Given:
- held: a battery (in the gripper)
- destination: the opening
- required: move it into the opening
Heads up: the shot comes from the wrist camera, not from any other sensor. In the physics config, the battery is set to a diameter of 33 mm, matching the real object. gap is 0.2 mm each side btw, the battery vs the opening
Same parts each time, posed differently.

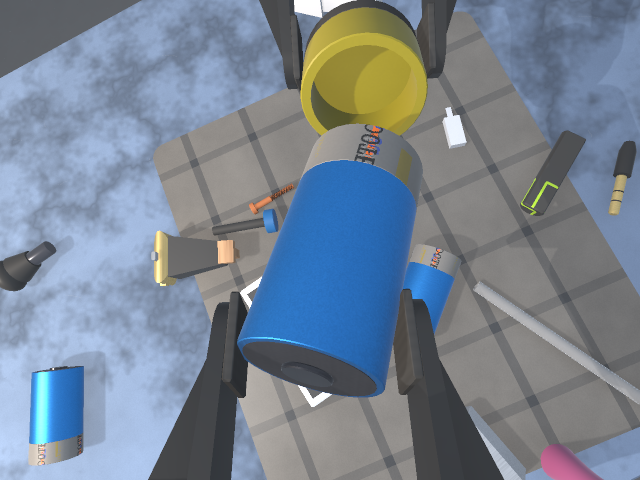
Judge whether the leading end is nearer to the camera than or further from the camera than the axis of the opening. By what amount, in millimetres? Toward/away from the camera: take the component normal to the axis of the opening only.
7.7 mm further
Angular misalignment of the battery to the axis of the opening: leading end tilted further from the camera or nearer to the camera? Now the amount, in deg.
4.1° nearer
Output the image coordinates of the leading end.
(365, 168)
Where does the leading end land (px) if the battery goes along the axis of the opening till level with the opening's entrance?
(362, 119)
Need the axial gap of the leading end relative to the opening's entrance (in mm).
24.6

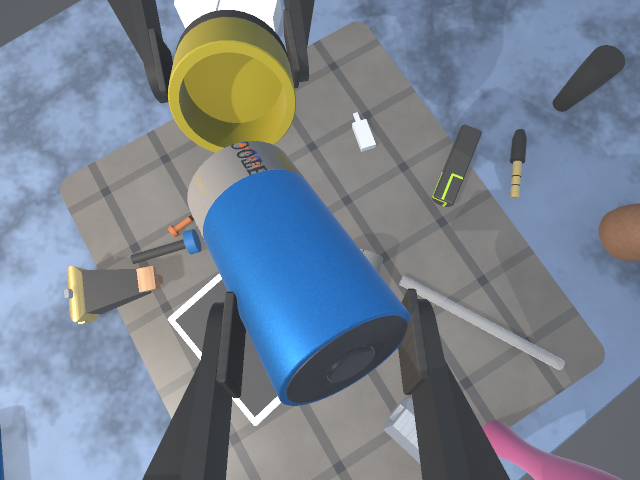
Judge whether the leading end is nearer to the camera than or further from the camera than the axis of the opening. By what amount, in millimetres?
11.6 mm further
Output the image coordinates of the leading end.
(242, 188)
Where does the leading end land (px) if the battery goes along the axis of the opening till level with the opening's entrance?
(241, 136)
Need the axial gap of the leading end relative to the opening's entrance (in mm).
26.8

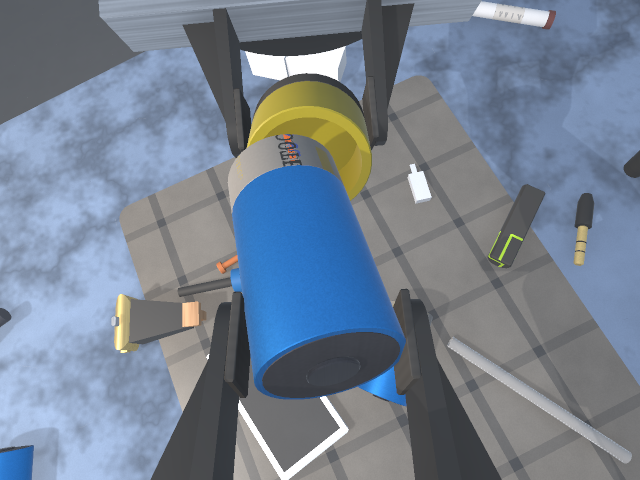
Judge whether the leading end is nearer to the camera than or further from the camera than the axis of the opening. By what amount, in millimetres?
0.9 mm further
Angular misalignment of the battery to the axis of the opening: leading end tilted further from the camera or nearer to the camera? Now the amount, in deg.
5.1° nearer
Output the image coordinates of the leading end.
(282, 179)
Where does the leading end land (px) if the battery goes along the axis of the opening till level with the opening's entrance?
(283, 167)
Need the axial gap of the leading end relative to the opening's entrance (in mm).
6.4

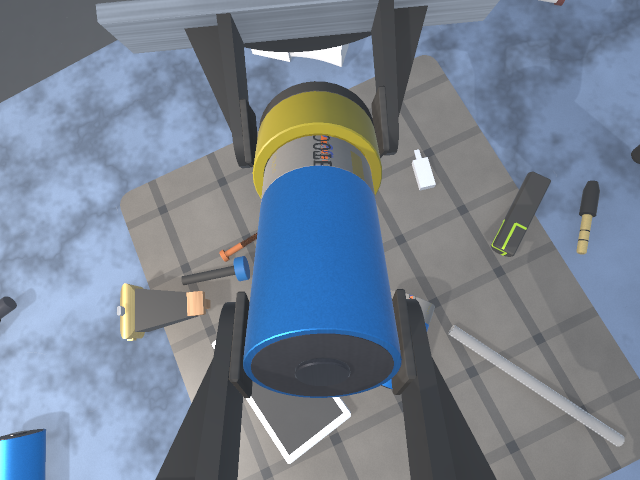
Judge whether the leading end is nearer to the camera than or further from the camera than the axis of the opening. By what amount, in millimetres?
0.0 mm
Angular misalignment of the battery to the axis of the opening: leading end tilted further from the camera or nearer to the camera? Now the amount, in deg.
0.0°
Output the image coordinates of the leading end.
(317, 180)
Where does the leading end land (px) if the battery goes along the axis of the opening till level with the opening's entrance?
(317, 180)
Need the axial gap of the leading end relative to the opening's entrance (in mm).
0.2

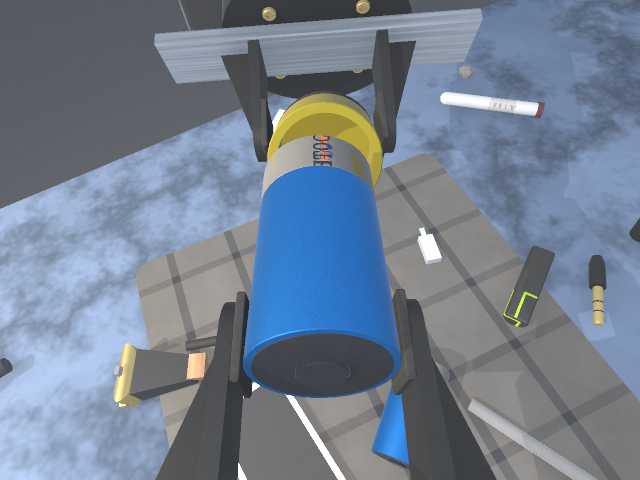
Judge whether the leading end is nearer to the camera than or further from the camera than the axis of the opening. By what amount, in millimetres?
0.3 mm further
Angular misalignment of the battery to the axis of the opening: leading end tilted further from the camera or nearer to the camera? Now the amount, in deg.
19.3° nearer
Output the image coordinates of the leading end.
(317, 180)
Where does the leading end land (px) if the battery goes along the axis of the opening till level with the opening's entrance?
(318, 163)
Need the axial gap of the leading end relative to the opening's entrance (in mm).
17.1

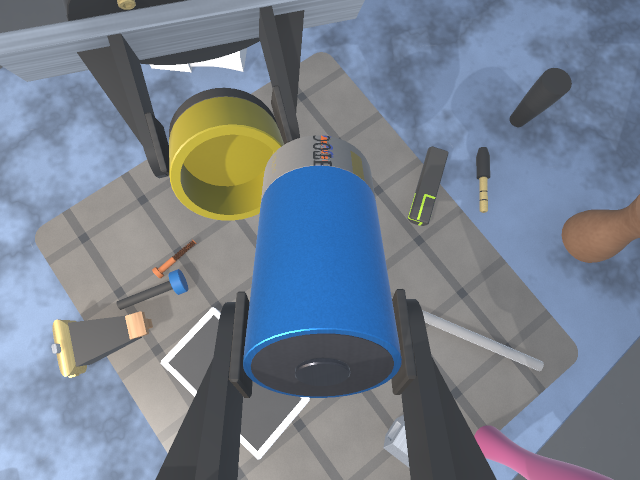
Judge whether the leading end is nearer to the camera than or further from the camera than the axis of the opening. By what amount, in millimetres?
2.9 mm nearer
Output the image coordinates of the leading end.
(317, 180)
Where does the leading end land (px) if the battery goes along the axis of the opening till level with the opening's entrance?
(306, 151)
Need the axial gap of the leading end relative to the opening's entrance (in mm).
15.7

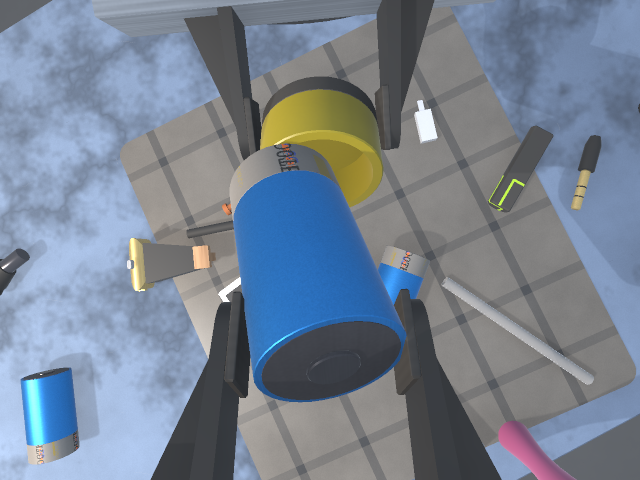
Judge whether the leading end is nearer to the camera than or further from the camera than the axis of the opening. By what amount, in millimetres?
0.4 mm nearer
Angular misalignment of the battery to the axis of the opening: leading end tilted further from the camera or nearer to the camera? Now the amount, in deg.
14.5° further
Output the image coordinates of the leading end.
(283, 189)
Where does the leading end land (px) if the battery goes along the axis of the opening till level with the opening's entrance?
(283, 176)
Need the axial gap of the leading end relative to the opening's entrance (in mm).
5.5

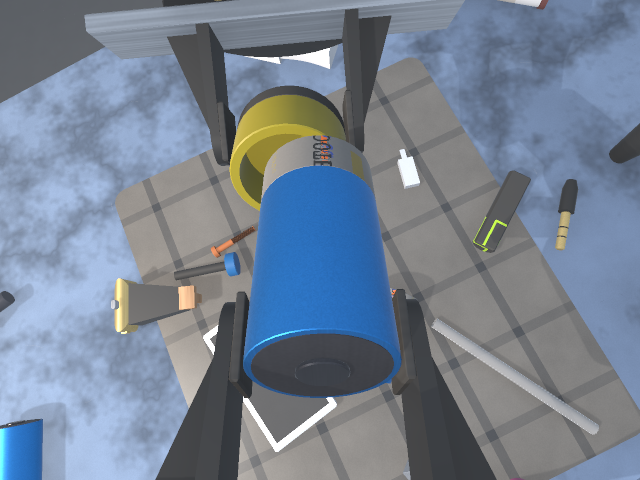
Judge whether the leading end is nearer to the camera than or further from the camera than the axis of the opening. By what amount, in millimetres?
6.3 mm nearer
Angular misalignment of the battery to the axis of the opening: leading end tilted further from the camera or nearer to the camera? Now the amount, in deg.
0.0°
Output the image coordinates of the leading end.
(317, 180)
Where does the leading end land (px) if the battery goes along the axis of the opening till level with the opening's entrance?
(317, 161)
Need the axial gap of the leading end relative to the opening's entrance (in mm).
9.3
